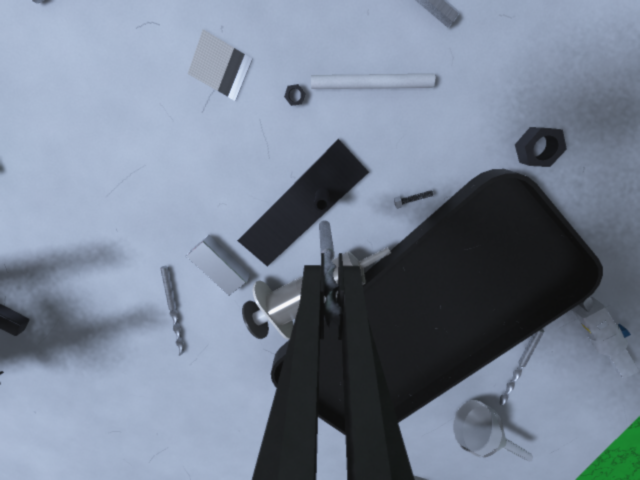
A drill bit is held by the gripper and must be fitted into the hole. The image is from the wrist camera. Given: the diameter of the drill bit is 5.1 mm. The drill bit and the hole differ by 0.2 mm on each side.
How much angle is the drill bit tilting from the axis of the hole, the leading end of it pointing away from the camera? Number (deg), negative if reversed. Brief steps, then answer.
If it were straight, the drill bit would be seen about 20° from end-on
It's seen about 20° from end-on
Its rear end leans 20 - 20 = 0°
=> 0

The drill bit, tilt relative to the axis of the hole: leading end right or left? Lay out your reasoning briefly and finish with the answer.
Leading end at (324, 225)
50 mm back along its center line: (330, 279)
If it were straight, that would be at (323, 280)
The difference has a component of 7.0 px right
At about 3.2 px/mm, that's 7.0 / 3.2 = 2.2 mm
Its rear end leans asin(2.2 / 50) = 3° that way, so its leading end points left
=> Left

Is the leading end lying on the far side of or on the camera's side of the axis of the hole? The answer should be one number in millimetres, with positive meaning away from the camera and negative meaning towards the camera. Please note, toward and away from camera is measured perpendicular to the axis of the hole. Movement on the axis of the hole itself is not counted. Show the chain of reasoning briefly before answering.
Leading end at (324, 225), hole at (321, 204)
Gap along the axis ≈ 25.0 mm
Pushed straight in, it lands at (325, 208)
Its miss has a component of 3.9 px away from the camera
Scale that way ≈ 1.82 px/mm
Offset = 3.9 / 1.82 = 2.1 mm
=> 2.1

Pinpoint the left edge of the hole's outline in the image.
(316, 204)

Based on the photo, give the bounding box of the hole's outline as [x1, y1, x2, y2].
[316, 199, 326, 209]

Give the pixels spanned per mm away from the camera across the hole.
1.8

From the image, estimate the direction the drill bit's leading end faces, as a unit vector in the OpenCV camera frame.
[-0.02, -0.38, 0.93]

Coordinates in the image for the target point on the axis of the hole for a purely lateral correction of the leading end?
(320, 220)
